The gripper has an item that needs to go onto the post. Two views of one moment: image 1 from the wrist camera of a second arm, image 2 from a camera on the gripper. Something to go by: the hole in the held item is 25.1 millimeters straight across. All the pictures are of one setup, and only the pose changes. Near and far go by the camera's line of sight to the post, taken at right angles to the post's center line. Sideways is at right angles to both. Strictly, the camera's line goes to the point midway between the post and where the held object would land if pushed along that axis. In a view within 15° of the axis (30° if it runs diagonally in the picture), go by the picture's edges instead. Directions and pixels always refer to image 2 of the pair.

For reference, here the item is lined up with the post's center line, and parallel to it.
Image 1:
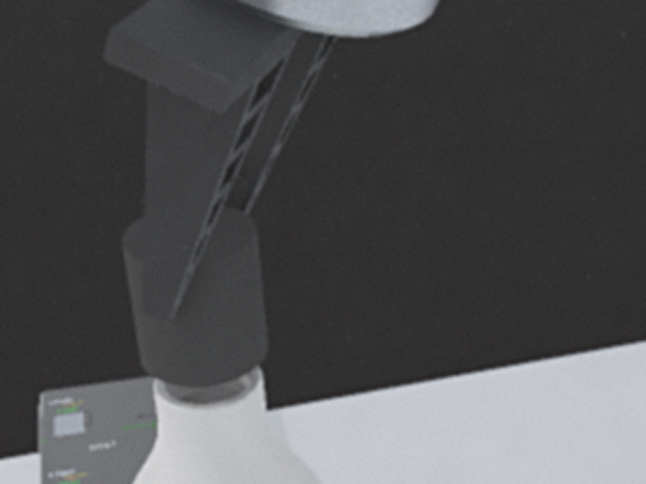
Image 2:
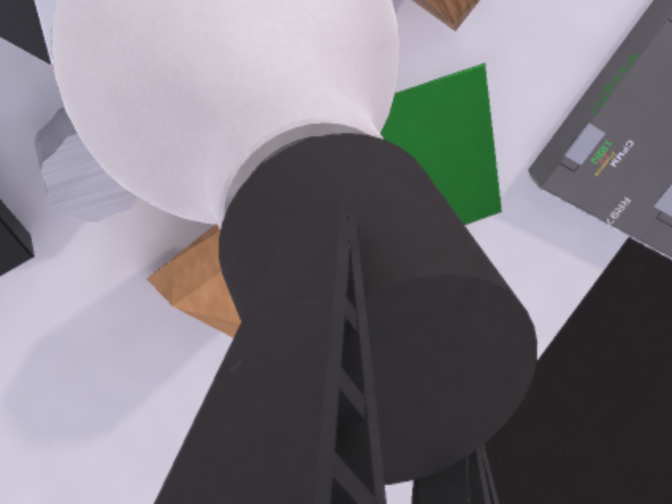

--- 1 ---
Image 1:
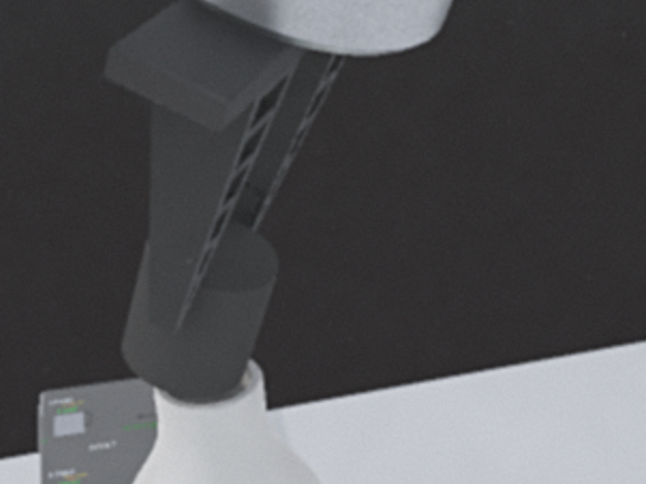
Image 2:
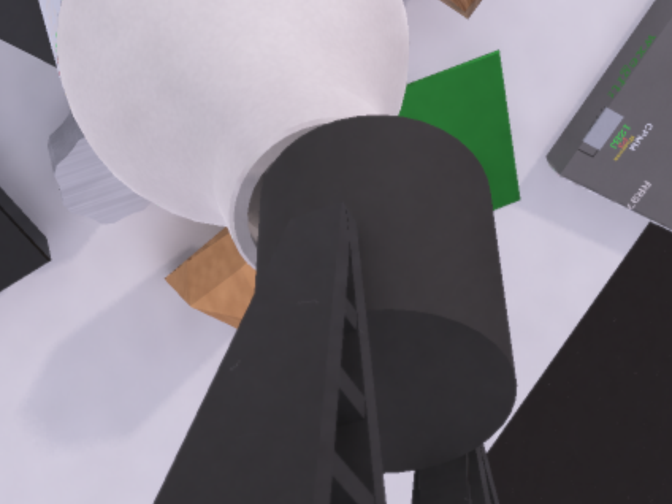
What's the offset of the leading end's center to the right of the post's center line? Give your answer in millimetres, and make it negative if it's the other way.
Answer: 5.5

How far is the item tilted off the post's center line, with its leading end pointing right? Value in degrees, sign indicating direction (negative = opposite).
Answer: 20
